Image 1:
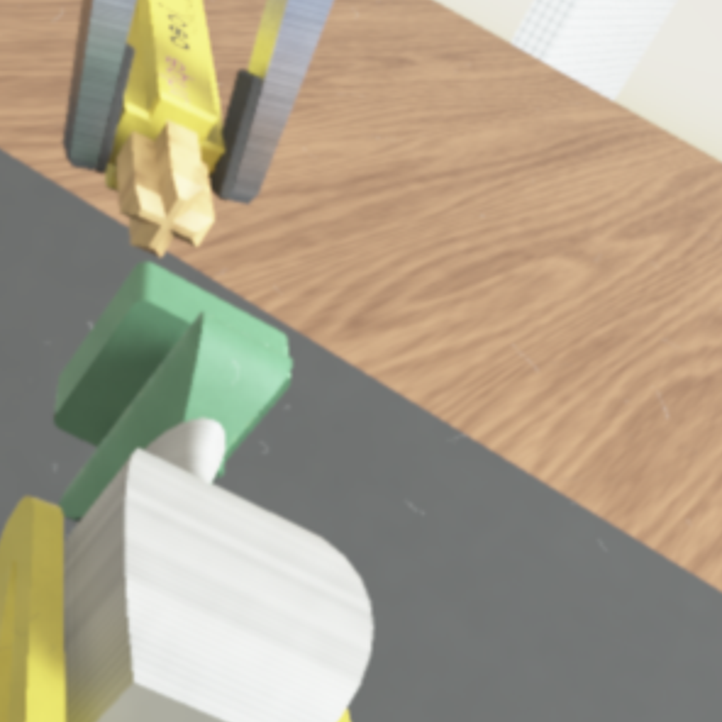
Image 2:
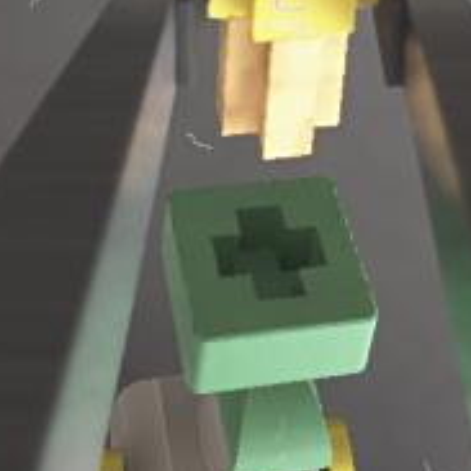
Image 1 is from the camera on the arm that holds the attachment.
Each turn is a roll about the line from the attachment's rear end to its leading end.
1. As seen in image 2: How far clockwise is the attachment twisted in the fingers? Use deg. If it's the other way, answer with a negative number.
-3
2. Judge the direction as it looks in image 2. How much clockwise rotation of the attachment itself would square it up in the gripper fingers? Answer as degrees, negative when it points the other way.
+3
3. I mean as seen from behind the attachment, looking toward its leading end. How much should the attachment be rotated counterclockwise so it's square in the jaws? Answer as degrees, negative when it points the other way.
+3
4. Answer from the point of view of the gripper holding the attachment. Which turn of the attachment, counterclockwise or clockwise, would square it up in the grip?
counterclockwise
